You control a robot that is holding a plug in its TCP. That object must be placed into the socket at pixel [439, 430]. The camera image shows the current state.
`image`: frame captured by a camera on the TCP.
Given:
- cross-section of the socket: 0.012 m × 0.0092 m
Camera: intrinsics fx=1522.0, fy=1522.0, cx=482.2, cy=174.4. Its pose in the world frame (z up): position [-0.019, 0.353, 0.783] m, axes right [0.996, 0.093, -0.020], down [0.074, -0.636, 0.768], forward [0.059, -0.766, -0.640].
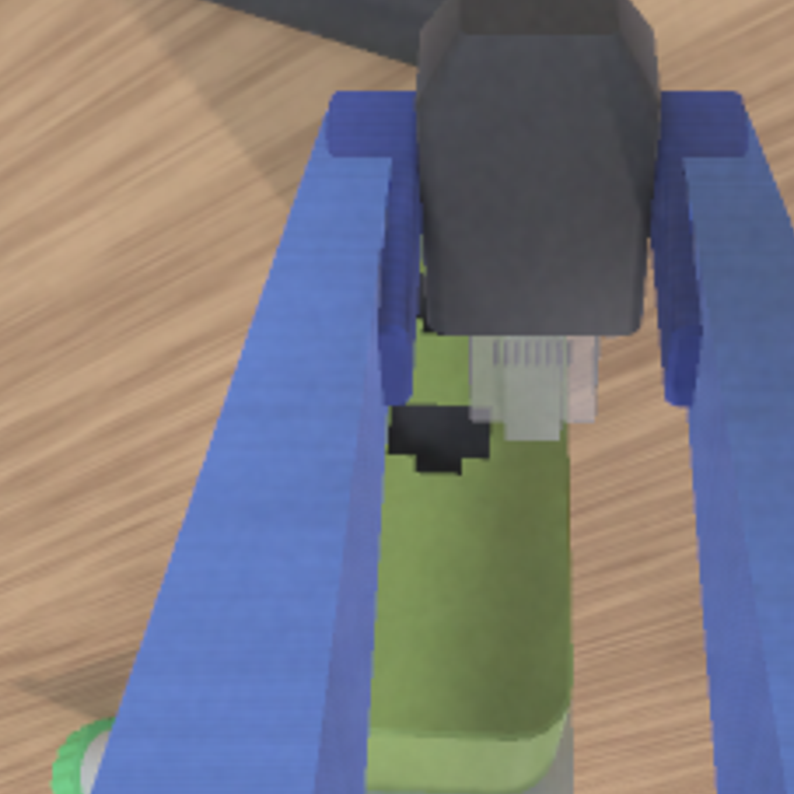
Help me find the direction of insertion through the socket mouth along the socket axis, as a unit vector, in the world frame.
[0.03, -1.00, 0.00]

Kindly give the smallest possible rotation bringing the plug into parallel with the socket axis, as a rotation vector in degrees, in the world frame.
[7, 0, -4]

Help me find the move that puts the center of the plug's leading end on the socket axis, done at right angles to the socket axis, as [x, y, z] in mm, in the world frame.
[-8.1, -0.3, -15.0]

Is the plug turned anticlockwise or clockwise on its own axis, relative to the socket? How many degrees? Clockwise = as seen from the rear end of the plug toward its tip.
0°

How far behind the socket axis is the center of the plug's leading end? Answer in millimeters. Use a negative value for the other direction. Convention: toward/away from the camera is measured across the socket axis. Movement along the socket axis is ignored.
-14.3

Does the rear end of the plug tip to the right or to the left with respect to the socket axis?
Left

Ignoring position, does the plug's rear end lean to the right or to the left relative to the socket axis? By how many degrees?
Left, 5°

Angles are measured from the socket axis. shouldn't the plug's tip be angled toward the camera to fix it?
no

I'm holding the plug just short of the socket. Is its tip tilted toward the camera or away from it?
Toward the camera.

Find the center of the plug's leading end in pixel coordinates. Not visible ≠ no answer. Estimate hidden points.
(532, 395)

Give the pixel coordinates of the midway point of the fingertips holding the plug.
(535, 127)

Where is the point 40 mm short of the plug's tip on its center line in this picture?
(537, 68)

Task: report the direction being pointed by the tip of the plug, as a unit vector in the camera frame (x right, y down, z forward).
[0.01, 0.73, 0.68]

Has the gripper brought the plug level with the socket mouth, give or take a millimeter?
No

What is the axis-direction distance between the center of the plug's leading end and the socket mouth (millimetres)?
33.1 mm

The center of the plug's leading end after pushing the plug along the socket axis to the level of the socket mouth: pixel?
(507, 551)

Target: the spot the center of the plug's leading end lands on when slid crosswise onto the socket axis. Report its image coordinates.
(452, 264)
